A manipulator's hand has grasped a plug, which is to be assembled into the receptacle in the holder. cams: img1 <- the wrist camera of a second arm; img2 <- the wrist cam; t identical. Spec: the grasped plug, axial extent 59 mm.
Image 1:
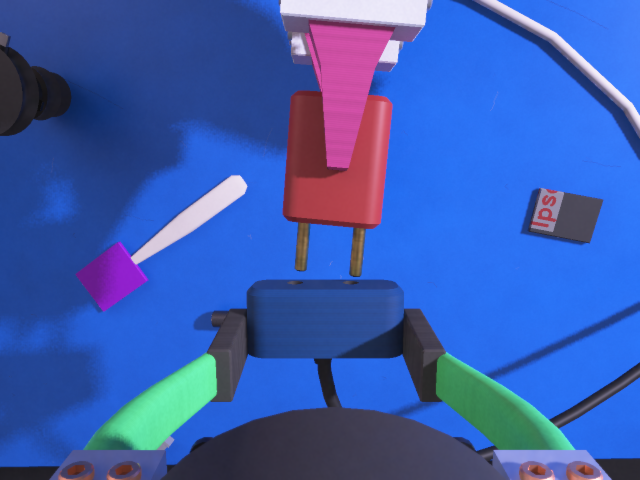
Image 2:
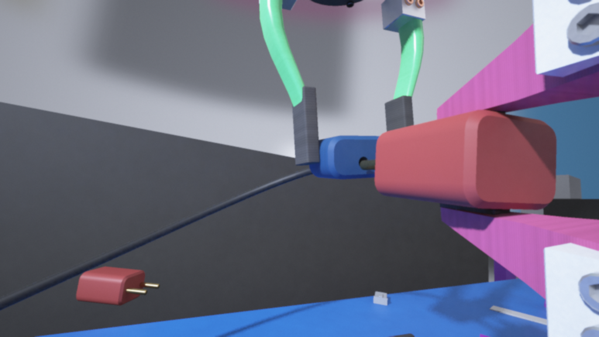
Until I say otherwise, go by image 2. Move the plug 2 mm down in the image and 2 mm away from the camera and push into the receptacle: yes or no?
No. That move goes the wrong way. Tilt the plug's rear end 5° away from the camera, pivoting on its leading end. Twist it 6° counterclockwise, as seen from its rear end. Shift the plug 2 mm up in the image and 2 mm away from the camera. Then slide it straight in.
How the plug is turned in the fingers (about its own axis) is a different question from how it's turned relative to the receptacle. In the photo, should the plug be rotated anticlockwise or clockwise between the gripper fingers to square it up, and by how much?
It should be rotated 6° anticlockwise between the fingers.
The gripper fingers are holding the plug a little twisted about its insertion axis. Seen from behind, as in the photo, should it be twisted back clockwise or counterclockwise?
Counterclockwise
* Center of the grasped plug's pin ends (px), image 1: (327, 273)
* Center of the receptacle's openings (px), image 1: (322, 282)
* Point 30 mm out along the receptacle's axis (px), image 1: (323, 194)
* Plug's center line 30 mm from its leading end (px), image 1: (335, 186)
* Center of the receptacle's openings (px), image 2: (380, 162)
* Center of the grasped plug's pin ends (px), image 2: (381, 166)
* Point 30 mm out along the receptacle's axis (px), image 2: (433, 160)
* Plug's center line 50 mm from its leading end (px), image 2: (485, 162)
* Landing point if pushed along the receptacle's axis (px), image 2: (377, 166)
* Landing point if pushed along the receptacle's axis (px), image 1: (327, 281)
